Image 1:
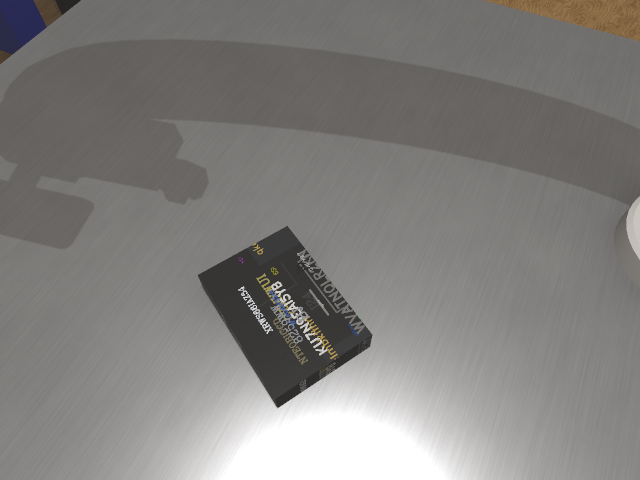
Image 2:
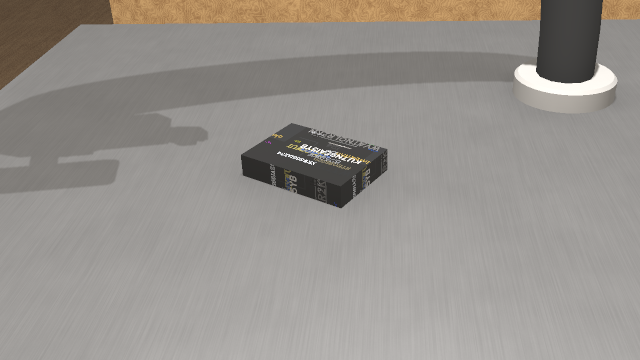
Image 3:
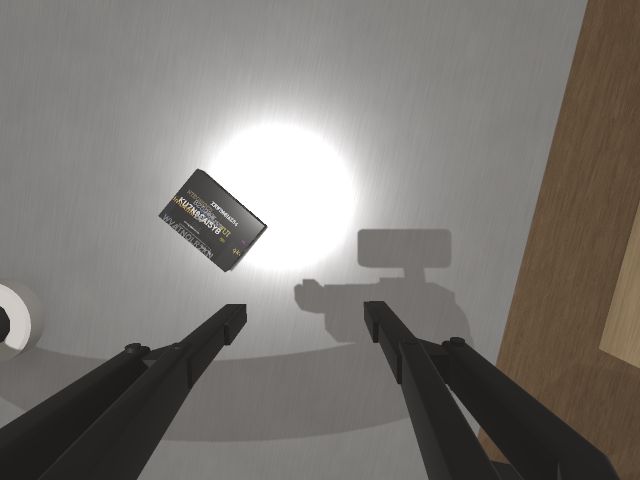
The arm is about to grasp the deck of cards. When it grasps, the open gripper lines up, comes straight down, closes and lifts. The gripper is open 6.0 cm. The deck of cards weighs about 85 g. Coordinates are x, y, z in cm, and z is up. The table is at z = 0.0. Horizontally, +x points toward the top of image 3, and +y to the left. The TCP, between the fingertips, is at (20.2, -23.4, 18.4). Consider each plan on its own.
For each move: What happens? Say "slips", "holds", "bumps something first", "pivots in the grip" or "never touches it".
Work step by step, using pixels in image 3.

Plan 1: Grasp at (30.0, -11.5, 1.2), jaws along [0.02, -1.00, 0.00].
Open fingertips: (171, 170) and (229, 168)
Their height above the table: 1.2 cm
Way in: clear.
The fingers overlap it by 0.6 cm from their tips.
They meet a corner or a slope.
That's too steep for friction to hold.
Answer: slips

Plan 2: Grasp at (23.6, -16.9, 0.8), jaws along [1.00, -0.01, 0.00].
Open fingertips: (253, 258) and (253, 202)
Their height above the table: 0.8 cm
Way in: clear.
The fingers overlap it by 1.0 cm from their tips.
They meet a corner or a slope.
That's too steep for friction to hold.
Answer: slips
